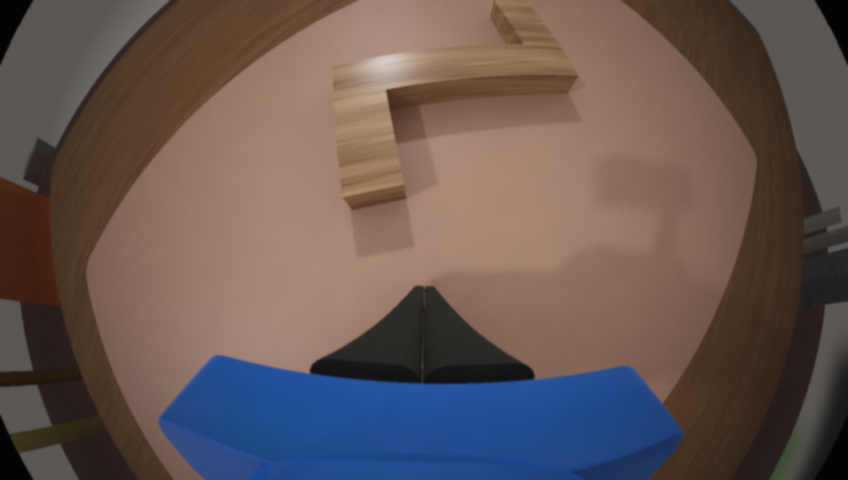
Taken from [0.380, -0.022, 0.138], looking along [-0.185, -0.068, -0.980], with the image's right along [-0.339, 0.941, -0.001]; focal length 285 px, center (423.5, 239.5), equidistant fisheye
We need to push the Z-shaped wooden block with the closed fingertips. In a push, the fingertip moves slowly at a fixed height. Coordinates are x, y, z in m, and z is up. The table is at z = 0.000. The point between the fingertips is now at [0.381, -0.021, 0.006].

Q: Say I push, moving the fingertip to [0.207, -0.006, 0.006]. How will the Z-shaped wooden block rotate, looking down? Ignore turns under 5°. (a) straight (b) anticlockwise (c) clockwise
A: b

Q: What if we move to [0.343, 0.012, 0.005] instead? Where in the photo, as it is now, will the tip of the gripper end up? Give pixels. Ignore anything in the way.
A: [514, 247]

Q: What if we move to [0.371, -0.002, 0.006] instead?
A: [471, 292]

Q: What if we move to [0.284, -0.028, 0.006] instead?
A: [472, 123]

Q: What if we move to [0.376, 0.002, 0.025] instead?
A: [483, 306]
